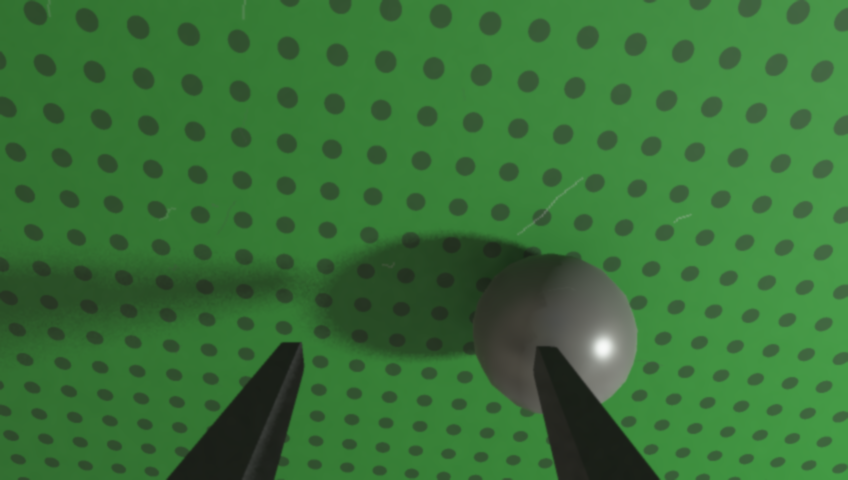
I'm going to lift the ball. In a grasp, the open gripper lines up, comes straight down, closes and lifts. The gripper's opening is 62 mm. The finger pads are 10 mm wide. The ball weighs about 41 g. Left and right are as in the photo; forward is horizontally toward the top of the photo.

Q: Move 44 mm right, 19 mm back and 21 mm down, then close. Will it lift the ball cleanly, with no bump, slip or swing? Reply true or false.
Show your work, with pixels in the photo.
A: Open fingertips: (462, 359) and (655, 362)
Their height above the table: 31 mm
Way in: clear.
The fingers overlap it by 20 mm from their tips.
Width at the pads: 48 mm
Once gripped, the pads press on it about 15° from head-on.
Weight: about 41 g
Center of mass: (551, 332), 7 mm horizontally from the middle of where it's gripped
The pads can hold that.
Answer: true

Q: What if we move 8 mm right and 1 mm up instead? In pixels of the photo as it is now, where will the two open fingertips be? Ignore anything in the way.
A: (332, 357) and (565, 360)

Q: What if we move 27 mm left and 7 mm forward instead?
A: (196, 333) and (433, 337)

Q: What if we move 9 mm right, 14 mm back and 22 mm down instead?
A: (351, 345) and (546, 349)

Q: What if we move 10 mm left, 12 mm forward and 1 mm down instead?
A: (261, 313) and (500, 317)

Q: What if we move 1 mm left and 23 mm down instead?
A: (315, 306) and (516, 309)

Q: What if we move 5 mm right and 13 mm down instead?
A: (330, 326) and (544, 329)

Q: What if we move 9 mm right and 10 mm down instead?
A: (342, 331) and (559, 335)
